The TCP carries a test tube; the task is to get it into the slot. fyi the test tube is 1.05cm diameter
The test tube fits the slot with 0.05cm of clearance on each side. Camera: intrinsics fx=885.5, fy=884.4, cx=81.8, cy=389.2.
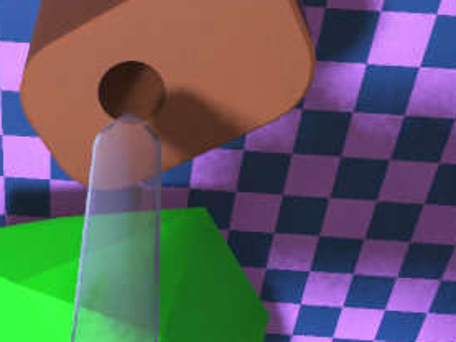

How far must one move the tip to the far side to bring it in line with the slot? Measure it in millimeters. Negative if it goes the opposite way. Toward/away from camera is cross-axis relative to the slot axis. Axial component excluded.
1.1
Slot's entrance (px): (131, 93)
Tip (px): (129, 119)
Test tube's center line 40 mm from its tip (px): (118, 279)
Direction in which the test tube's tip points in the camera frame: [0.07, -0.72, 0.69]
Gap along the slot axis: 10.7 mm
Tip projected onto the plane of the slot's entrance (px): (131, 87)
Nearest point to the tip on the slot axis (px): (129, 126)
